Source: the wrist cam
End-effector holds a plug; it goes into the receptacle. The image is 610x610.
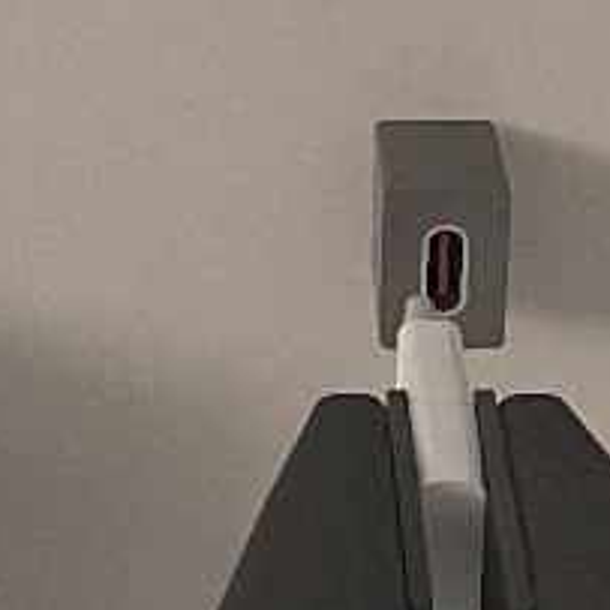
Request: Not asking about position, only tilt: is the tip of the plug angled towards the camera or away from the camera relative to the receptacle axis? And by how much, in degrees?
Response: 1° away
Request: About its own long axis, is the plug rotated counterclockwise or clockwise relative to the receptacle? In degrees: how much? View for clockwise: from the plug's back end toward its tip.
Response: 0°
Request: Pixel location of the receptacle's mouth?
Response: [444, 270]
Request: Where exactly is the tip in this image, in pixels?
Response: [418, 333]
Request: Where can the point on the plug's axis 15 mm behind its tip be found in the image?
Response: [437, 463]
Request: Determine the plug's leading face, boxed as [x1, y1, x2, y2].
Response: [403, 293, 433, 372]
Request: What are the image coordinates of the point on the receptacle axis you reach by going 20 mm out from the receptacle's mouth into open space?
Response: [472, 437]
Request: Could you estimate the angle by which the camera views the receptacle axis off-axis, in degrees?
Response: 39
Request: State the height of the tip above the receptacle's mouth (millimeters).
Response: 7.3
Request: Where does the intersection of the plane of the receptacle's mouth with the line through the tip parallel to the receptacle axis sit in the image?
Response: [410, 277]
